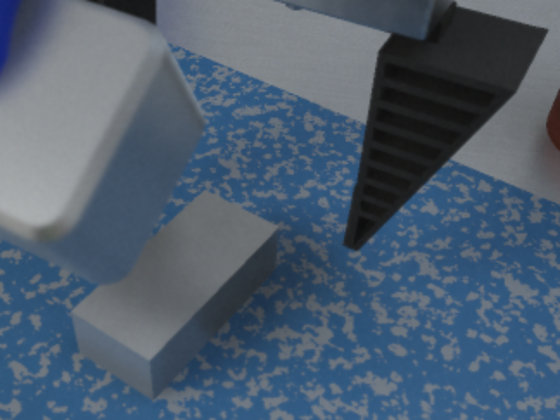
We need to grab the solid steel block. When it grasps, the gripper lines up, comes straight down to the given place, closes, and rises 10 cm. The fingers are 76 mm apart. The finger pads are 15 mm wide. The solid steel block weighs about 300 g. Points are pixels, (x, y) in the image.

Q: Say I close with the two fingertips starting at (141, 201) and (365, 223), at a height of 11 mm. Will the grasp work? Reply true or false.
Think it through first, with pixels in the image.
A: Way in: clear.
The fingers overlap it by 9 mm from their tips.
They meet a corner or a slope.
That's too steep for friction to hold.
Answer: false
